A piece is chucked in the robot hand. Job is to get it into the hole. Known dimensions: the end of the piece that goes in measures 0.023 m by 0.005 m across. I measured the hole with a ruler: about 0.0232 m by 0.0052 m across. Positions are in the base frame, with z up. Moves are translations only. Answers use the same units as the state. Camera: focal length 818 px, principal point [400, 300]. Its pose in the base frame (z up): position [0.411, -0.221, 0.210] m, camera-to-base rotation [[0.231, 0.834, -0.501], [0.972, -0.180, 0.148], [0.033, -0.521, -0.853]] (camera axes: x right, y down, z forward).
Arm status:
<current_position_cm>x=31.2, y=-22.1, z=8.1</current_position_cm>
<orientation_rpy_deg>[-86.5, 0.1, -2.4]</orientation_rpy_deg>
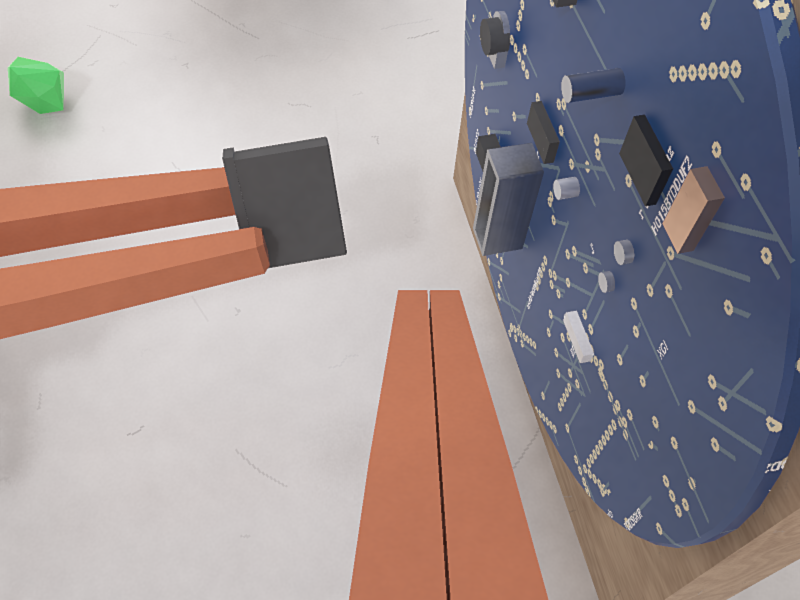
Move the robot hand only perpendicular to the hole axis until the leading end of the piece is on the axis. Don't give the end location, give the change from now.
x=0.4, y=0.0, z=-0.5
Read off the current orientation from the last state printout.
[-86.5, 0.1, -2.4]
